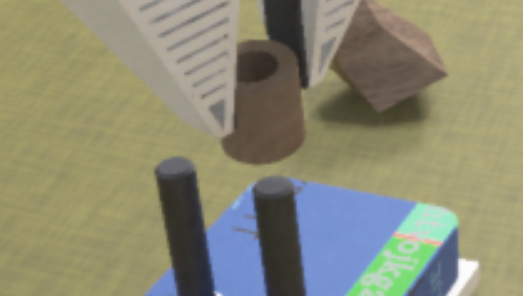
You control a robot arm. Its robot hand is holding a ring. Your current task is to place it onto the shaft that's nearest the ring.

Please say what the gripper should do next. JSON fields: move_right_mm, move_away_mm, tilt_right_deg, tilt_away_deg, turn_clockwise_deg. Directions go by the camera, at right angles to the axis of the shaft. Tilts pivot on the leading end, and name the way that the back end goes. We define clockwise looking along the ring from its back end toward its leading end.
{"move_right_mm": 0.6, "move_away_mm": -0.7, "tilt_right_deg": 1, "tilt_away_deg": 10, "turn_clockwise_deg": 0}
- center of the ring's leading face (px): (263, 137)
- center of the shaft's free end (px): (272, 184)
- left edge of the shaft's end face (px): (255, 186)
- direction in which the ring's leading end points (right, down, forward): [0.10, 0.69, 0.72]
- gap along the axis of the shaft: 10.9 mm
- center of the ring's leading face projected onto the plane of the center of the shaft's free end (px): (269, 183)
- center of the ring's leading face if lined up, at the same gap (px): (266, 138)
